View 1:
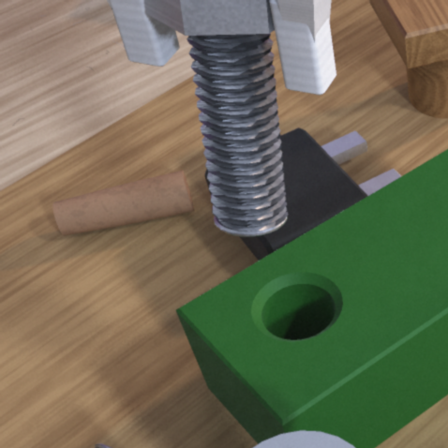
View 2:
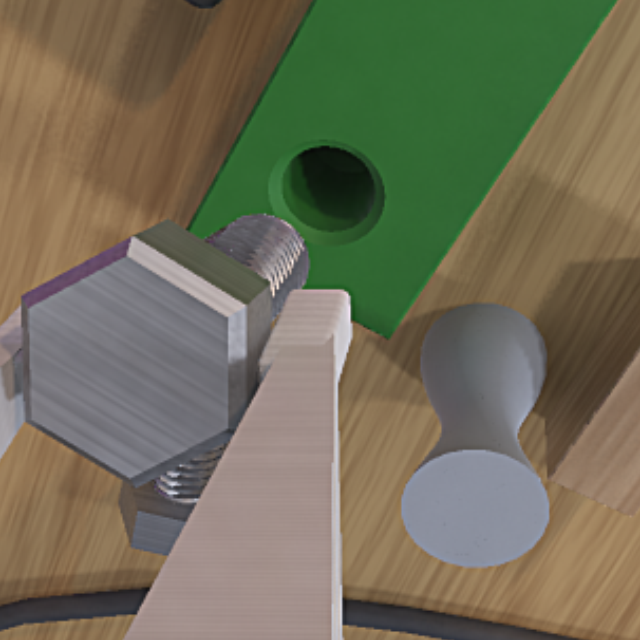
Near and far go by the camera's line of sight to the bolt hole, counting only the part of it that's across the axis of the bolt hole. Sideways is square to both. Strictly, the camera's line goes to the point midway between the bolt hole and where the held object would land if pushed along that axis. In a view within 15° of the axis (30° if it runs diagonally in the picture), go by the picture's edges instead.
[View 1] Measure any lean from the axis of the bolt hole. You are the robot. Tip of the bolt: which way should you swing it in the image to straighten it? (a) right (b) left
a
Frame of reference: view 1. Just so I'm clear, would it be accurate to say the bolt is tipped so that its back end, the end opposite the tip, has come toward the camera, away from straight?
No
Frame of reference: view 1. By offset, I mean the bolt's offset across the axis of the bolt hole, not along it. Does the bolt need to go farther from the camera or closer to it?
Closer to the camera, by 3 mm.
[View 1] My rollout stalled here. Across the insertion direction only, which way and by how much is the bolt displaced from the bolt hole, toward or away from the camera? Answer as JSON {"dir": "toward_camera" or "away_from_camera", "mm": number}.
{"dir": "away_from_camera", "mm": 3}
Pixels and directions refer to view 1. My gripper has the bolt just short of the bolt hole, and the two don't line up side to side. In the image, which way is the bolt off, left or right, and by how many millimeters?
Left, 5 mm
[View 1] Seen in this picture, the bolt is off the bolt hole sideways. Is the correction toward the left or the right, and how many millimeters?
Toward the right, 5 mm
